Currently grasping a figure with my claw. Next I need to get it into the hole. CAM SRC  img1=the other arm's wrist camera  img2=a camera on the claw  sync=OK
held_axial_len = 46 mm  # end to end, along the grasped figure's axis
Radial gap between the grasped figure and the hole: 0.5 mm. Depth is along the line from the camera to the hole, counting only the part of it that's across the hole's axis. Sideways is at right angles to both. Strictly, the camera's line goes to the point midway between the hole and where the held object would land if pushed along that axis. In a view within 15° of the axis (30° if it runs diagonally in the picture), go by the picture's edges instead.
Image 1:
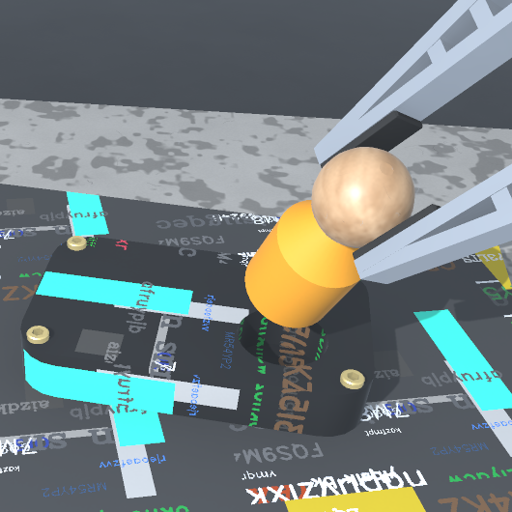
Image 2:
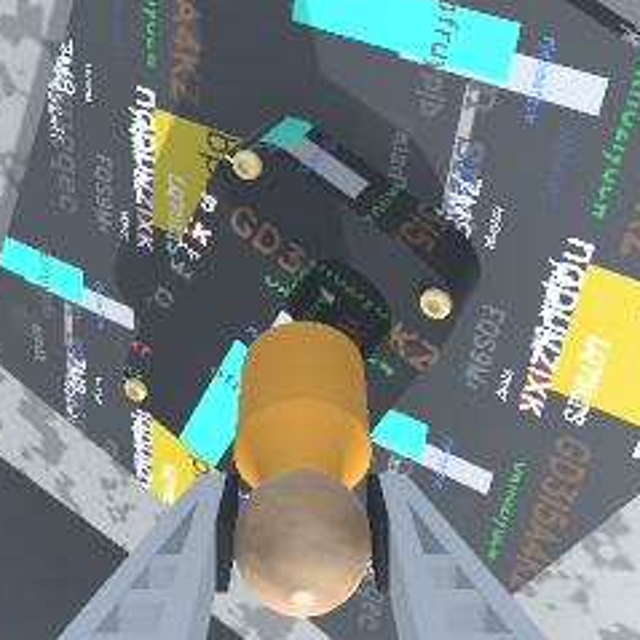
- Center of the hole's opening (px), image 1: (282, 336)
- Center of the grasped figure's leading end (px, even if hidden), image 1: (287, 287)
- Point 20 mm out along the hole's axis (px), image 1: (296, 268)
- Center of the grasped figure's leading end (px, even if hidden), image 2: (302, 369)
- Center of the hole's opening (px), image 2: (337, 311)
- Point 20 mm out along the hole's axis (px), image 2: (285, 376)
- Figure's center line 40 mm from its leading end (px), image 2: (302, 557)
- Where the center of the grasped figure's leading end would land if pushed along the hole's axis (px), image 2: (341, 319)
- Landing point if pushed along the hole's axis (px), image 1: (277, 339)

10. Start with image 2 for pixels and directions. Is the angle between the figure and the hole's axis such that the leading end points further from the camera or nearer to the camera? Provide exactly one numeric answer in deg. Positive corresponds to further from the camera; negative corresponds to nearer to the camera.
17

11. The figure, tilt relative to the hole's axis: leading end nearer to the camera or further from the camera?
Further

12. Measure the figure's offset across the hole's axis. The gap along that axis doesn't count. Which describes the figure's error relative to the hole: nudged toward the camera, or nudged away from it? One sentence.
It's nudged away from the camera.

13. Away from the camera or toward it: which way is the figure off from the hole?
away

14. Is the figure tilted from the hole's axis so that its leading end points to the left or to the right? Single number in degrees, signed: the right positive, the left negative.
-23

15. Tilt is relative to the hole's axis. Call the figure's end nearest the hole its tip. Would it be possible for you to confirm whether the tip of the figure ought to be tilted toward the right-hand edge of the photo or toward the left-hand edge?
It ought to be tilted toward the right-hand edge.

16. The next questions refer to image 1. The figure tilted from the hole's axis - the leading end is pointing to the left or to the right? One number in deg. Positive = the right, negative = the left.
-17

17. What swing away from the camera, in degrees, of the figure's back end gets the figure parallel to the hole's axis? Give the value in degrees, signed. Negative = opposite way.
23

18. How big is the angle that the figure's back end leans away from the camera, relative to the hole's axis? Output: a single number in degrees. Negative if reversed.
-23
